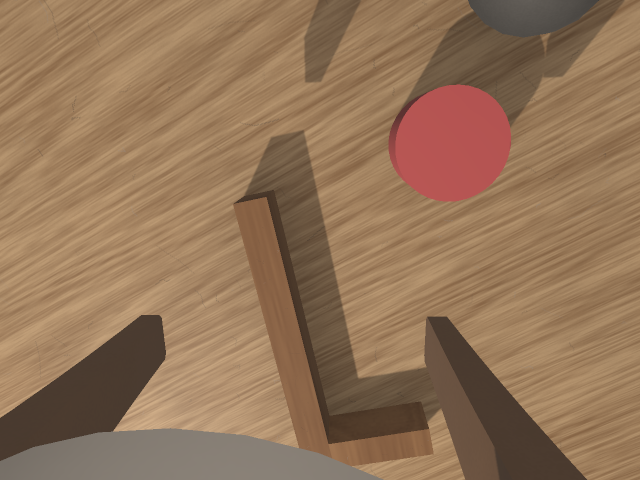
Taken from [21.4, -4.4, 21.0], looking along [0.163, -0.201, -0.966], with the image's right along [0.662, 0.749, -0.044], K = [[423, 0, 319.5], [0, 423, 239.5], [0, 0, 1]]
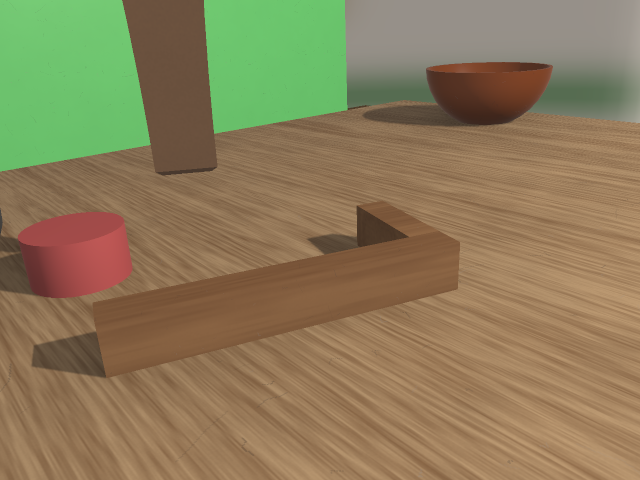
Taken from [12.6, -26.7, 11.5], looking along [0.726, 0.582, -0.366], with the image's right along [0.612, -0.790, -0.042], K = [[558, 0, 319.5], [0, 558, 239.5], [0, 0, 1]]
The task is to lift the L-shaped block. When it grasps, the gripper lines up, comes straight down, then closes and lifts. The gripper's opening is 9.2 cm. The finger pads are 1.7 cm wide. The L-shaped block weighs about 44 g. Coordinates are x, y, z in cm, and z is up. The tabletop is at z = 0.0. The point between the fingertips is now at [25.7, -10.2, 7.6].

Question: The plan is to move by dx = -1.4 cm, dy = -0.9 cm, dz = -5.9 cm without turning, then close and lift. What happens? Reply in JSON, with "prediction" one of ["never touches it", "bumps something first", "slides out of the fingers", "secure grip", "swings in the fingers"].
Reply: {"prediction": "secure grip"}
